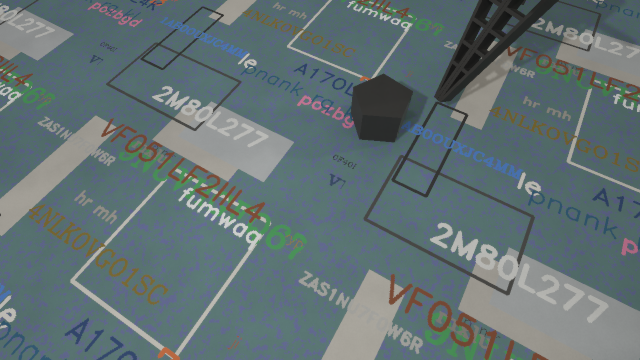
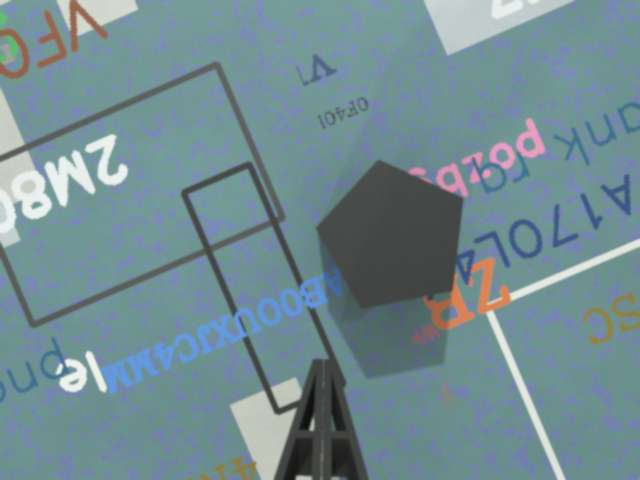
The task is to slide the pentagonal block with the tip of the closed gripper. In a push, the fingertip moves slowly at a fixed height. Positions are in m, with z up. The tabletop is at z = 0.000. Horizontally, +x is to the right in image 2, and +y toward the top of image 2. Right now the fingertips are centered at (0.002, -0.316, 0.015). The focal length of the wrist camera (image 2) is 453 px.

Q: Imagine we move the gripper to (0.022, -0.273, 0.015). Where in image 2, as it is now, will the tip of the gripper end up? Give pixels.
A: (383, 247)

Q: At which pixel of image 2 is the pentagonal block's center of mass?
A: (387, 237)

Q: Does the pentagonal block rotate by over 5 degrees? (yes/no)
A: no

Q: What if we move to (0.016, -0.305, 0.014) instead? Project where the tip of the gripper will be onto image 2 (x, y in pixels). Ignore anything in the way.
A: (366, 343)
